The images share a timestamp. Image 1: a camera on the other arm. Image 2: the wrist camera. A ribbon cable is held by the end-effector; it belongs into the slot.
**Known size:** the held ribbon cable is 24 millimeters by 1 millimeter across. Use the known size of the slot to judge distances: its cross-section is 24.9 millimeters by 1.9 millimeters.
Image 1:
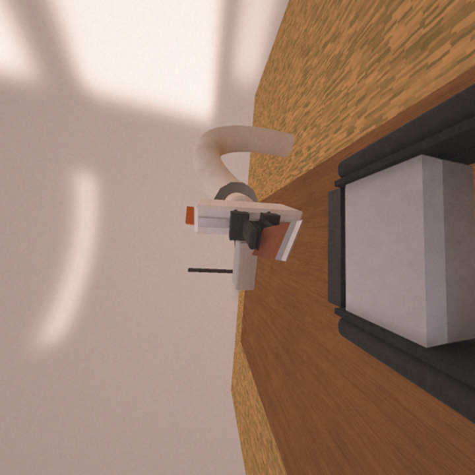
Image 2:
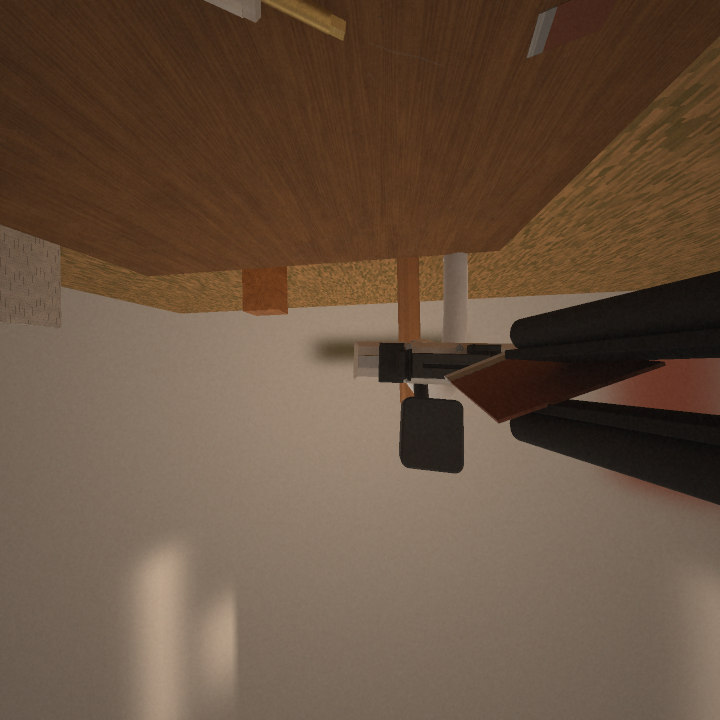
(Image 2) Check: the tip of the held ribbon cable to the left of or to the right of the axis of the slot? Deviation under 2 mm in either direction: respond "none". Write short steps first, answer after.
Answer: Leading end at (478, 363), slot at (450, 366)
Gap along the axis ≈ 30.0 mm
Pushed straight in, it lands at (456, 362)
Its miss has a component of 6.0 px to the right
Scale that way ≈ 2.25 px/mm
Offset = 6.0 / 2.25 = 2.7 mm
Answer: right
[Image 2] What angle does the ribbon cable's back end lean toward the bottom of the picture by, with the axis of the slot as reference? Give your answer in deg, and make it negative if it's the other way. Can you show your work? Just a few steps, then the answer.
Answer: Leading end at (478, 363)
30 mm back along its center line: (526, 378)
If it were straight, that would be at (527, 367)
The difference has a component of 11.4 px toward the bottom of the picture
At about 4.68 px/mm, that's 11.4 / 4.68 = 2.4 mm
Its back end leans asin(2.4 / 30) = 5° that way, so its leading end points toward the top of the picture
Answer: 5
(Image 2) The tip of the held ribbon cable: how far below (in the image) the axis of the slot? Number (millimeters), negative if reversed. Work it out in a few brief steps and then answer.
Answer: Leading end at (478, 363), slot at (450, 366)
Gap along the axis ≈ 30.0 mm
Pushed straight in, it lands at (456, 362)
Its miss has a component of 4.5 px toward the top of the picture
Scale that way ≈ 2.14 px/mm
Offset = 4.5 / 2.14 = 2.1 mm
Answer: -2.1
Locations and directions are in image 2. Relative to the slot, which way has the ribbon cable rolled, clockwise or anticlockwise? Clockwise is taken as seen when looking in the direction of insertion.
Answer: anticlockwise
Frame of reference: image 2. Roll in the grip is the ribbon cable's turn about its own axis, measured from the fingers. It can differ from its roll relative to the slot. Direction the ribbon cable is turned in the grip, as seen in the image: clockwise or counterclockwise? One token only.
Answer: counterclockwise
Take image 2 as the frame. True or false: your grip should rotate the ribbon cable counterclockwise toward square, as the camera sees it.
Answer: False
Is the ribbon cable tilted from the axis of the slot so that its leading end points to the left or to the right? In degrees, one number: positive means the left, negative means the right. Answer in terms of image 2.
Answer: 0
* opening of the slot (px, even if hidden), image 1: (342, 246)
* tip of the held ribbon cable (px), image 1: (294, 240)
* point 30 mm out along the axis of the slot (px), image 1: (291, 245)
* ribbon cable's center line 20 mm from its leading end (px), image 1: (274, 240)
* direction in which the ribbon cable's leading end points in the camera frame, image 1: [0.31, -0.03, -0.95]
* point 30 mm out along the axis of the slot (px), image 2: (470, 369)
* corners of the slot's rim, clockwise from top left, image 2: (423, 363), (478, 365), (478, 369), (423, 367)
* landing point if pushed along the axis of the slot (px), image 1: (347, 238)
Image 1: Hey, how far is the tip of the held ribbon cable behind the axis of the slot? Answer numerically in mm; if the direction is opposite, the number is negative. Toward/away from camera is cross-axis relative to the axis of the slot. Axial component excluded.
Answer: 2.2
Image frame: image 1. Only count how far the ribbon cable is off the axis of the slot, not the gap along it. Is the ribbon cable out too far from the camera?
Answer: Yes
